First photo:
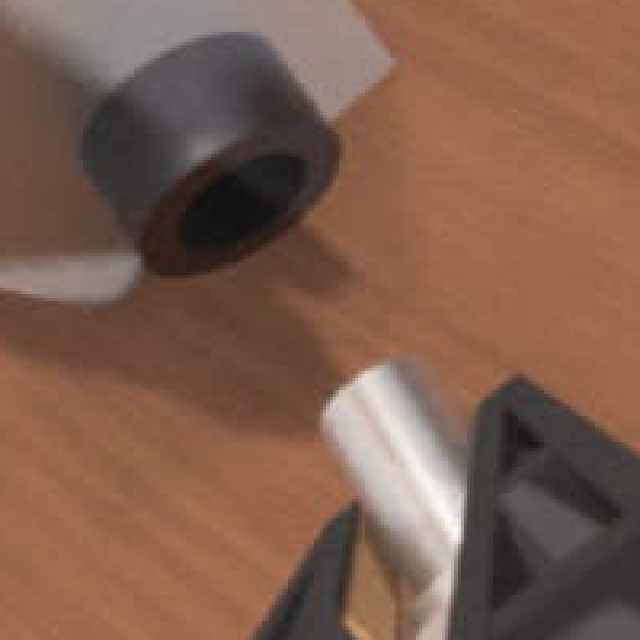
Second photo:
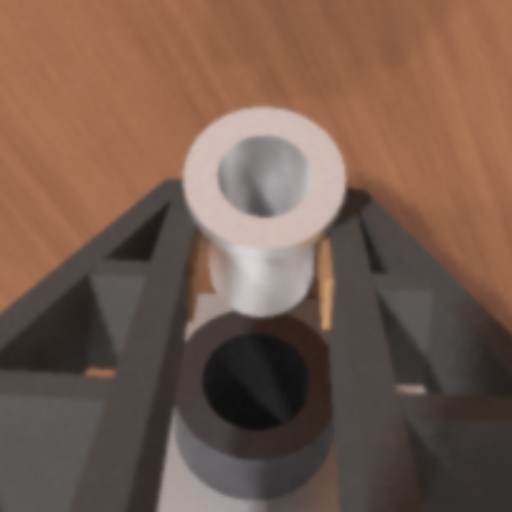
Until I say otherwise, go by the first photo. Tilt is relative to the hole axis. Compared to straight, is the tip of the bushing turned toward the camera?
No
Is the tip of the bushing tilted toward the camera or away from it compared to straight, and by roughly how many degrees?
Away from the camera, 10°
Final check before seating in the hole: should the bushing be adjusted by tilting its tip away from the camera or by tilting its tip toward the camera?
It should be adjusted by tilting its tip 10° toward the camera.
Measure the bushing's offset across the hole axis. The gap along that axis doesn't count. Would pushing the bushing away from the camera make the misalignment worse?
Yes
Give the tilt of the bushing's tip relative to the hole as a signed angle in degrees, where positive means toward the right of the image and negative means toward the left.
+2°
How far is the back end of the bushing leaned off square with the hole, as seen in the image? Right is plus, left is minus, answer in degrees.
-2°
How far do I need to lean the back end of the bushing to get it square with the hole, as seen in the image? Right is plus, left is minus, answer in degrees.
2°
